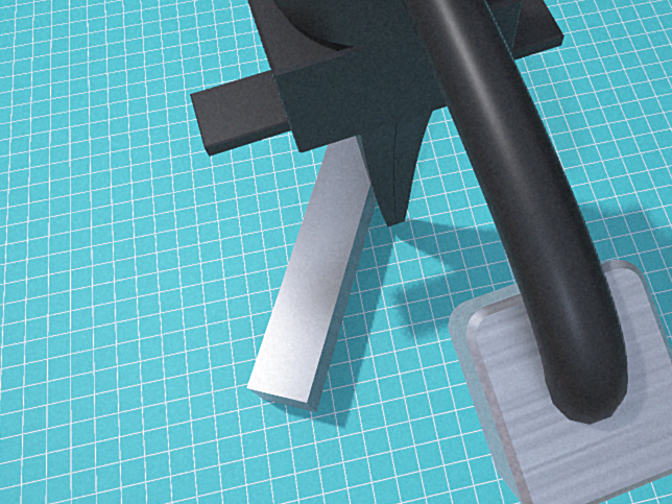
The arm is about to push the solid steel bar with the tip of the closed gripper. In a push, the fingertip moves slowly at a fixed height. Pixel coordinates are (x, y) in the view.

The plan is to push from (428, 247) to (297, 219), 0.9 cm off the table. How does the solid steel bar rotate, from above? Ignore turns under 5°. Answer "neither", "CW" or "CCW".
CCW
